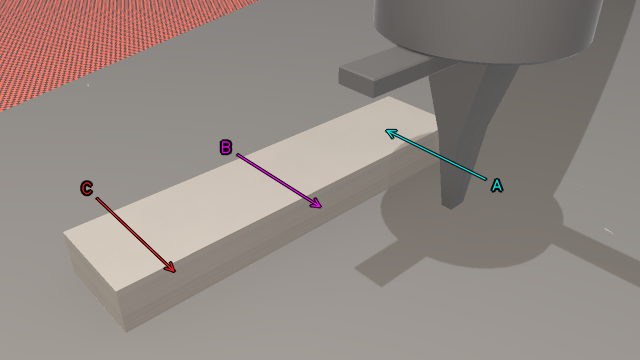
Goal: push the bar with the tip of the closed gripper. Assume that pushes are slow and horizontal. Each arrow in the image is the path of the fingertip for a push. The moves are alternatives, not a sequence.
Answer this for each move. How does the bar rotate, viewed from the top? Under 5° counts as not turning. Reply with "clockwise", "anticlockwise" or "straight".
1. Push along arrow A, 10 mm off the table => anticlockwise
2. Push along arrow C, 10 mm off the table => anticlockwise
